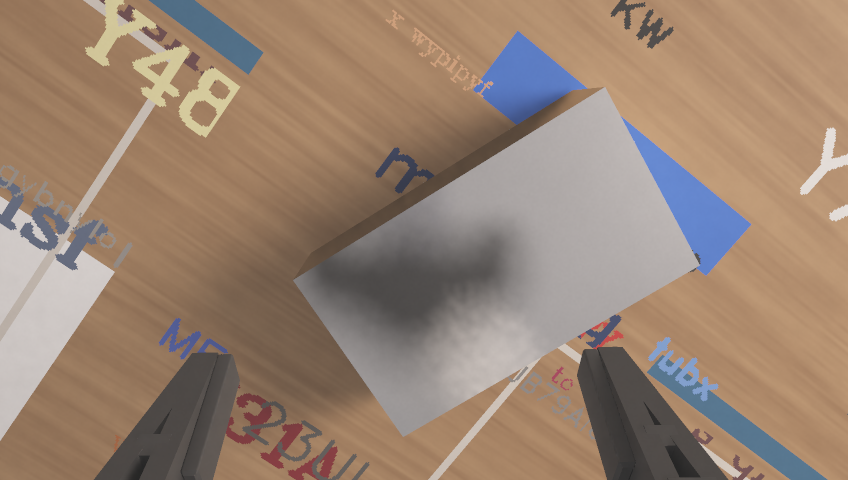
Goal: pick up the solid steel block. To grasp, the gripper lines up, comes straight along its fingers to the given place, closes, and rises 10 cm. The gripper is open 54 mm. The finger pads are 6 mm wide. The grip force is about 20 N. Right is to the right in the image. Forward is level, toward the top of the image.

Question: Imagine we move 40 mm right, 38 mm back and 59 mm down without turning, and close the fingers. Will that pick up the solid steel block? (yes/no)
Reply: no

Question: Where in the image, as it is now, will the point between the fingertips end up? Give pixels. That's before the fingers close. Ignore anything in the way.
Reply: [558, 399]

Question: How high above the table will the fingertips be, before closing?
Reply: 18 mm

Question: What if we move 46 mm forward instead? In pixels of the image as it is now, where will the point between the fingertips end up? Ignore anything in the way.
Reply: [407, 61]

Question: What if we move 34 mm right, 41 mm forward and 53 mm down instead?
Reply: [555, 99]

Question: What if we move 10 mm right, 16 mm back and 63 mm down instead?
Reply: [445, 321]
